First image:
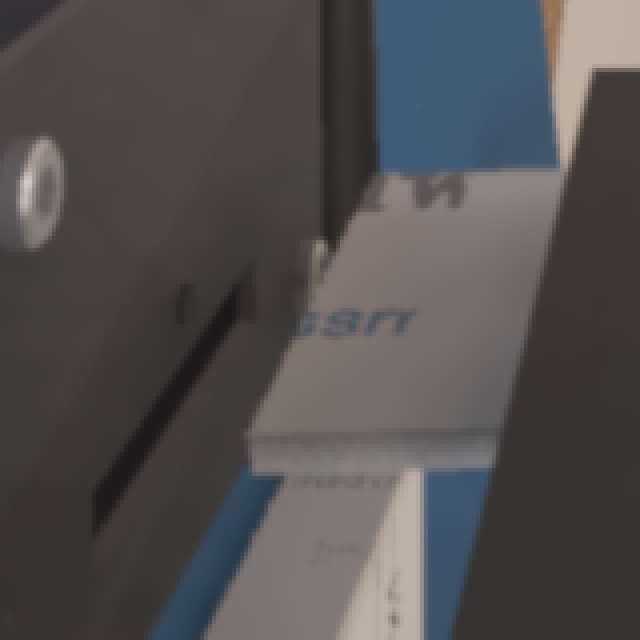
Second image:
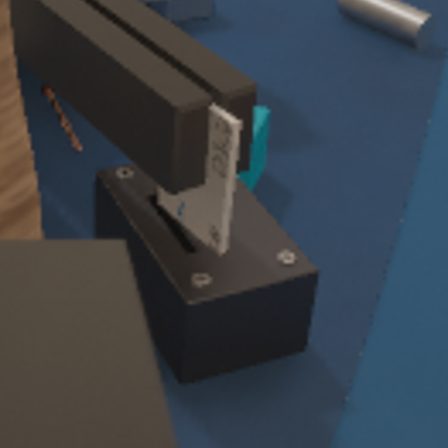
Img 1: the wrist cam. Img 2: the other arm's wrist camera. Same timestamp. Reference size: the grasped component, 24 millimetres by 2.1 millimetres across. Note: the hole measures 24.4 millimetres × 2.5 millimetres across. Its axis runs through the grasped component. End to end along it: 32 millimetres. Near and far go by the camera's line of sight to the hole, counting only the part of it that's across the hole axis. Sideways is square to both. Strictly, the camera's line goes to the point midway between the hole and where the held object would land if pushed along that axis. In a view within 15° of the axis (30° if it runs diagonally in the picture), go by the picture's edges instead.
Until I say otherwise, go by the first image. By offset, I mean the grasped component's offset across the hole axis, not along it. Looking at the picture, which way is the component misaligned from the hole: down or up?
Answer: Up

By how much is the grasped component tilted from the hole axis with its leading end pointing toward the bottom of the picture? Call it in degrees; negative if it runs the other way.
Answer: 1

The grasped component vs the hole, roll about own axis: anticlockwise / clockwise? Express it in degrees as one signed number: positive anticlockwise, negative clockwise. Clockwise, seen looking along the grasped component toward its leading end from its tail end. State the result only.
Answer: 9

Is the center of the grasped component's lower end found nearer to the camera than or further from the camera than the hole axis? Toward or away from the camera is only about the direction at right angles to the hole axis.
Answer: further

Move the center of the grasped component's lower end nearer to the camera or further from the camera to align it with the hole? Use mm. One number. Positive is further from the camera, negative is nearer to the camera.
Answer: -8.3

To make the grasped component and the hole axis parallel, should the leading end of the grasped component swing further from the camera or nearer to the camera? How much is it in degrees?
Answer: 4 deg nearer

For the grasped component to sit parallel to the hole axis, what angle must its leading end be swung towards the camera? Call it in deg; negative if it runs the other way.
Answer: 4
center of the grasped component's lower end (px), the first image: (316, 309)
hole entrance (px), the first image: (183, 400)
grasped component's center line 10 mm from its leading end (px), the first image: (504, 304)
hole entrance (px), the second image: (171, 220)
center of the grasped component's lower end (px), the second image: (191, 228)
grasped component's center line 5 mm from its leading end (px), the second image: (193, 208)
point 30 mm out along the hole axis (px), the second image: (178, 108)
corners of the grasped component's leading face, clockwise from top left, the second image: (158, 204), (166, 201), (226, 253), (218, 256)
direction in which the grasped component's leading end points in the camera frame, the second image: [-0.01, 0.87, 0.49]
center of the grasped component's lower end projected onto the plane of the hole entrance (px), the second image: (190, 243)
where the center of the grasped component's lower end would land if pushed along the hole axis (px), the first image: (236, 309)

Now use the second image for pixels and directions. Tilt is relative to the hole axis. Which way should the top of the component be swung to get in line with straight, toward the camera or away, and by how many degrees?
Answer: Toward the camera, 4°

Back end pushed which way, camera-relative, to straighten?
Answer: Toward the camera.
